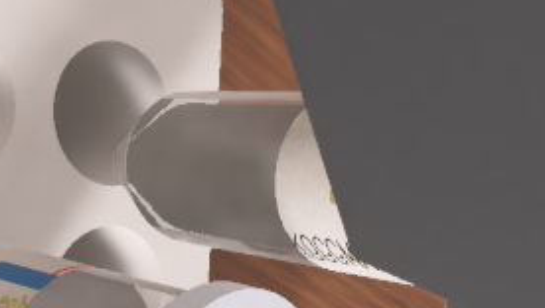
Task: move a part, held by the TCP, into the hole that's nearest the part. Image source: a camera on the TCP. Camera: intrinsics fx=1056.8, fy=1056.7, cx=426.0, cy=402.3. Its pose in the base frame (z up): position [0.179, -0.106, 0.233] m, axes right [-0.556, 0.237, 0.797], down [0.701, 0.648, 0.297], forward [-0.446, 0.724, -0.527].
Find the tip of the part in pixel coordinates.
(127, 162)

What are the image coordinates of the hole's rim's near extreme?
(53, 104)

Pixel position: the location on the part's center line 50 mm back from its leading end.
(298, 178)

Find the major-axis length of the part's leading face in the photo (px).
35 px

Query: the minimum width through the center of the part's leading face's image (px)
31 px

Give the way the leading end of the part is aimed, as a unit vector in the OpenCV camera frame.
[-0.69, -0.20, 0.69]

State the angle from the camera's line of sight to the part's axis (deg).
29°

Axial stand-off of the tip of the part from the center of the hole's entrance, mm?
5.4 mm

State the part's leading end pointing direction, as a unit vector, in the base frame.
[-0.06, 0.20, -0.98]

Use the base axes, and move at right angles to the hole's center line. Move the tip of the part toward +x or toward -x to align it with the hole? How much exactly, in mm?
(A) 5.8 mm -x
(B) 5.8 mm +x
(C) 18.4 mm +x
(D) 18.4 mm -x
A

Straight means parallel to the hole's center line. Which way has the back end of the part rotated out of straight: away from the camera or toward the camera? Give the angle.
Toward the camera, 10°

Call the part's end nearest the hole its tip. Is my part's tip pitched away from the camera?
Yes.

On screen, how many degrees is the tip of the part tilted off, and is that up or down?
2°, down

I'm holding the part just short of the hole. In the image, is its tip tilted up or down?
Down

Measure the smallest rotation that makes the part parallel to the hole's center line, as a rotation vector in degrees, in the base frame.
[-9, -6, -1]
